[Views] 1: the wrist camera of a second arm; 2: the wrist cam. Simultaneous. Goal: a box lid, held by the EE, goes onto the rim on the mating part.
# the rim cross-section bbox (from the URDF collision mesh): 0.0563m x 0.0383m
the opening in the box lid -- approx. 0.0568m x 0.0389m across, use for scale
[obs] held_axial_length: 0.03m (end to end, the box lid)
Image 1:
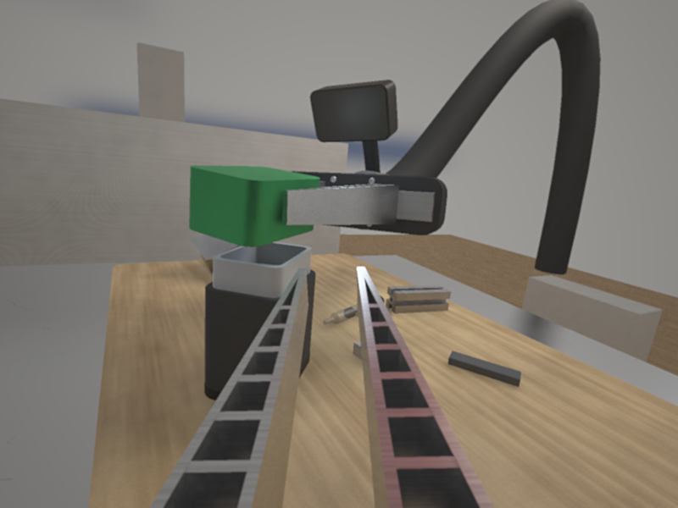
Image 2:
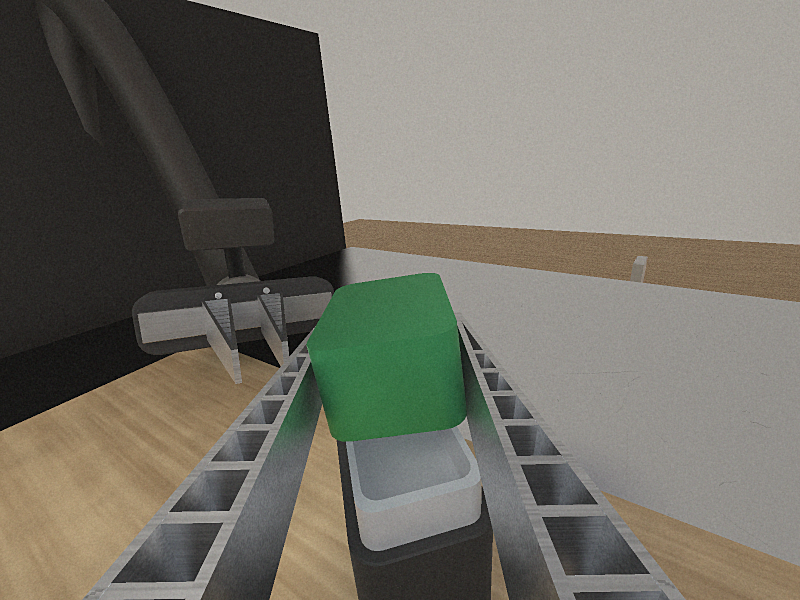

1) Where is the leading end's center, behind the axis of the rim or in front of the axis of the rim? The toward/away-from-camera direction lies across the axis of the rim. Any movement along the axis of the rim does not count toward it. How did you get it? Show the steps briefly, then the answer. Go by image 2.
Image 2: leading end at (398, 379), rim at (400, 430)
Image 1: leading end at (256, 228), rim at (267, 252)
Let g be the gap along the axis, d the offset away from image 2's camera, and s the offset to the right in image 2
s ≈ 0.7 mm
In image 2 it looks 17.4 mm out along the axis: 0.75 g + 0.66 d = 17.4
In image 1 it looks 12.2 mm out along the axis: 0.97 g - 0.2 d + 0.13 s = 12.2
Solving: g = 14.5 mm, d = 9.9 mm
=> behind
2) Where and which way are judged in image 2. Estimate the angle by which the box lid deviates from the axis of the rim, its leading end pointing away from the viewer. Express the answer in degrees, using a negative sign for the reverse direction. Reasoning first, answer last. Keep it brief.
If it were straight, the box lid would be seen about 56° from end-on
It's seen about 59° from end-on
Its rear end leans 59 - 56 = 3° away from the viewer, so its leading end points toward the viewer
=> -3
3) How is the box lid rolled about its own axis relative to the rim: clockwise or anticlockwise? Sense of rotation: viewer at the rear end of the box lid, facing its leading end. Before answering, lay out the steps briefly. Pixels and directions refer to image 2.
Across its leading end, its midline runs from (341, 386) to (456, 371)
Matched to the rim, that would run from (341, 394) to (452, 364)
So it's rolled about 14° clockwise
=> clockwise
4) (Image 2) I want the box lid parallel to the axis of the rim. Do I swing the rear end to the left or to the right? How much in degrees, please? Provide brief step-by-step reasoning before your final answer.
Leading end at (398, 379)
20 mm back along its center line: (389, 328)
If it were straight, that would be at (394, 329)
The difference has a component of 4.8 px to the left
At about 2.94 px/mm, that's 4.8 / 2.94 = 1.6 mm
Its rear end leans asin(1.6 / 20) = 5° that way, so its leading end points to the right
=> 5° right
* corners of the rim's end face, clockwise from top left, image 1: (208, 258), (257, 239), (313, 247), (280, 269)
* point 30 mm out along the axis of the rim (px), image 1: (269, 198)
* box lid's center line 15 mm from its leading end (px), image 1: (258, 200)
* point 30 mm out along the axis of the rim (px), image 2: (394, 355)
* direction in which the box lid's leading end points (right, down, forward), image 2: [0.16, 0.93, 0.33]
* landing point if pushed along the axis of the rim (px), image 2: (401, 411)
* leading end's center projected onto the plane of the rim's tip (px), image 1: (255, 254)
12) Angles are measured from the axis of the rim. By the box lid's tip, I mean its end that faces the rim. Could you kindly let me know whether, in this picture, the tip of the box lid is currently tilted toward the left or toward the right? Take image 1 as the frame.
The tip is tilted toward the left.
